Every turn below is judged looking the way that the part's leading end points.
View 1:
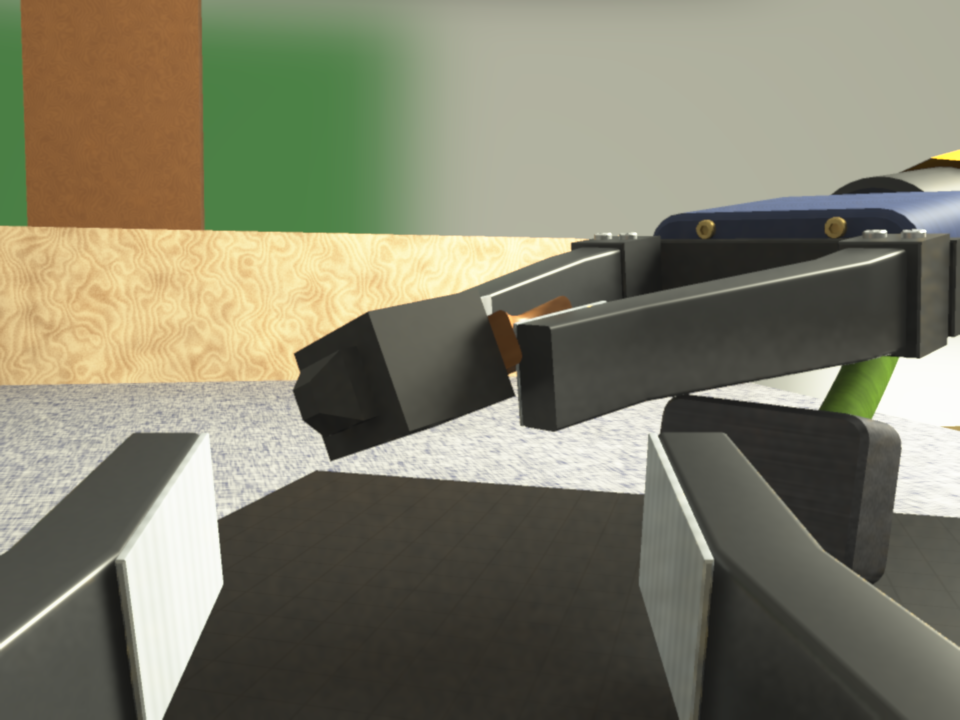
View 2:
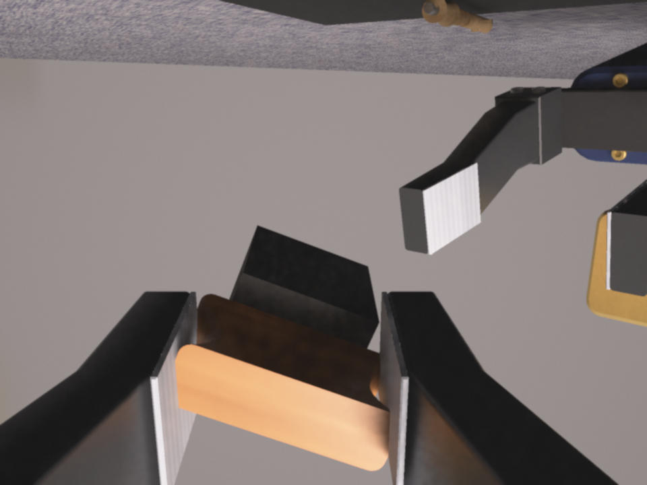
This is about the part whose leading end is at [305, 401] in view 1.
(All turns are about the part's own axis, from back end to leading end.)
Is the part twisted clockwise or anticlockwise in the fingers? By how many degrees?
clockwise, 22°
